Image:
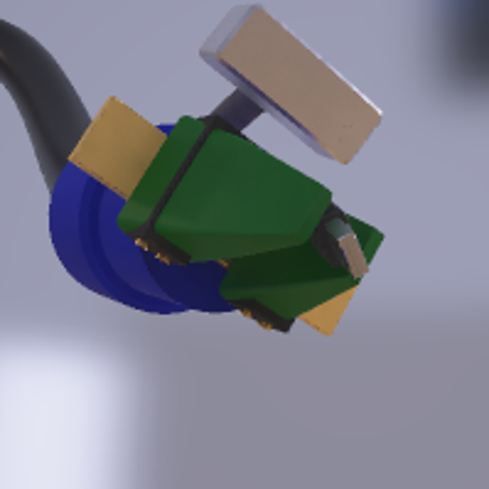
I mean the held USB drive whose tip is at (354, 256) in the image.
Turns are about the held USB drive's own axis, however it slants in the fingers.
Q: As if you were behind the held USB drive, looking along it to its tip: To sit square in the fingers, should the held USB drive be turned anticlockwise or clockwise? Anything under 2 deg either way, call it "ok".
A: Clockwise

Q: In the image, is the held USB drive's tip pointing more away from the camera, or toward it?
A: Toward

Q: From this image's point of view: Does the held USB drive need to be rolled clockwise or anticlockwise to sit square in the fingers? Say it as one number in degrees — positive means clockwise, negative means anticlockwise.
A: -25.8
